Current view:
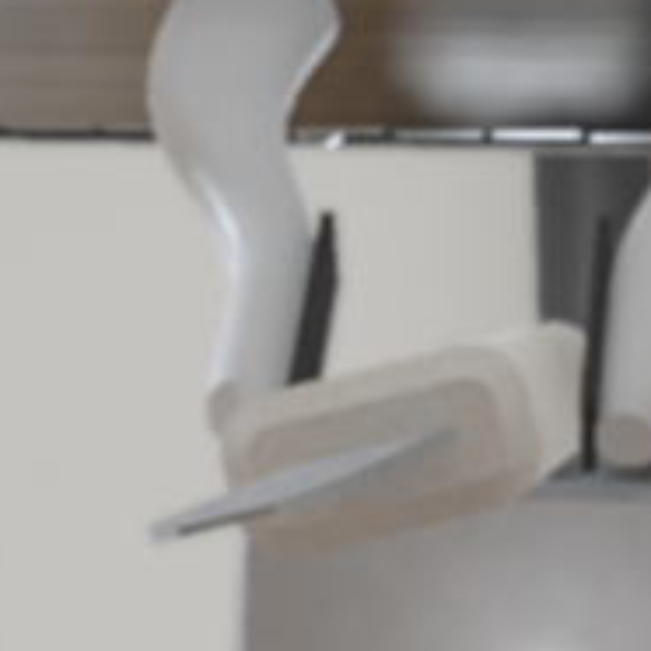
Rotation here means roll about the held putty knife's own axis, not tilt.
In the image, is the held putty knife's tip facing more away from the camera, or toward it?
Toward
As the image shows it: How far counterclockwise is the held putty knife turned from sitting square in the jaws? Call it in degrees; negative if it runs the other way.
+15
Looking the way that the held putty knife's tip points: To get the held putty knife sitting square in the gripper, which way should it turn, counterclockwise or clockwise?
Counterclockwise
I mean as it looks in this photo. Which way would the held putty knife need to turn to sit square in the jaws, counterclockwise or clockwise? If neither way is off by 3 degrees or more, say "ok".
Clockwise
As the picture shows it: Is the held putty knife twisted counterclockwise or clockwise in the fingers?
Counterclockwise
